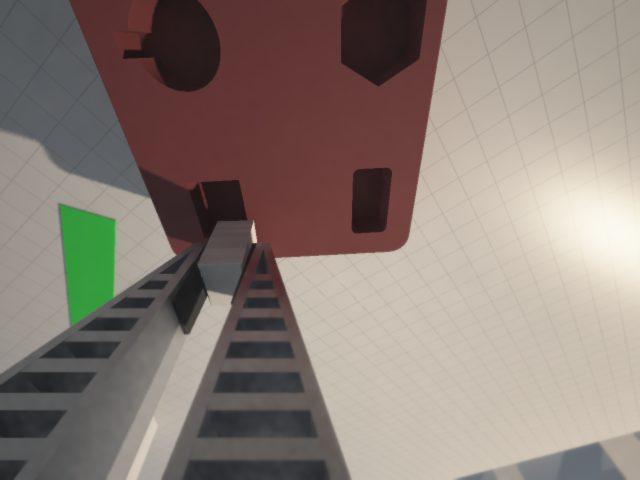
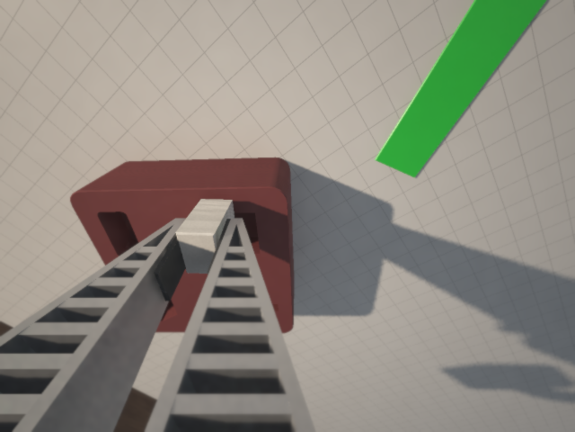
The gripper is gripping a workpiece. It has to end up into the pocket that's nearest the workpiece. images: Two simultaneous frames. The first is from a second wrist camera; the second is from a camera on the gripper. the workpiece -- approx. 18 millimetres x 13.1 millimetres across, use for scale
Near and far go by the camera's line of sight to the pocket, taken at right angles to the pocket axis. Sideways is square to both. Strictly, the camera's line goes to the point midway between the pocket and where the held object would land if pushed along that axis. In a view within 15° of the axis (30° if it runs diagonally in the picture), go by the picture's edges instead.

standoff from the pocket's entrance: 3.2 mm
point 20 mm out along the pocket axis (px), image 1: [204, 240]
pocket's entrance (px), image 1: [220, 210]
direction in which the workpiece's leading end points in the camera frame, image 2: [0.05, -0.51, 0.86]
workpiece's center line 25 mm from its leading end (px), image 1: [225, 285]
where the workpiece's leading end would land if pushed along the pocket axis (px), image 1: [241, 235]
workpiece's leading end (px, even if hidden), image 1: [240, 240]
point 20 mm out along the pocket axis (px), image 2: [227, 264]

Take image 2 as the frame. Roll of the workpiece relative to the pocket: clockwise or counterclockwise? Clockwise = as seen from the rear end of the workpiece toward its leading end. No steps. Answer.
clockwise

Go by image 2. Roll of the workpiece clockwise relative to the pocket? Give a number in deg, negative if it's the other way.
2

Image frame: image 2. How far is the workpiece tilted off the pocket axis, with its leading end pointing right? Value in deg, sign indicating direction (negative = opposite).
1
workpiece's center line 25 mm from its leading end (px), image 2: [199, 254]

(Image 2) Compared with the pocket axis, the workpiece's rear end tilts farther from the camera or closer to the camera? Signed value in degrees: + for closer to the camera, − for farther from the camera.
1

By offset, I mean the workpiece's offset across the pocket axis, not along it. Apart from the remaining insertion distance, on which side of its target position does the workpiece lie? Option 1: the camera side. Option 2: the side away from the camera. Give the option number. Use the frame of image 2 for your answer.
1

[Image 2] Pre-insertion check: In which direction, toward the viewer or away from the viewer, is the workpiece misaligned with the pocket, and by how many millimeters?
Toward the viewer, 7.6 mm
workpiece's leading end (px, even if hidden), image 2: [220, 217]
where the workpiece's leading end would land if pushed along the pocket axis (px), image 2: [221, 213]
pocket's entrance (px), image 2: [238, 234]

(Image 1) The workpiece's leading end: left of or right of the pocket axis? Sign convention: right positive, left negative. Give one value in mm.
10.8

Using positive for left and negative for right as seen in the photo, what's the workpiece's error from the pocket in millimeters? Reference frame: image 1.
-10.8 mm
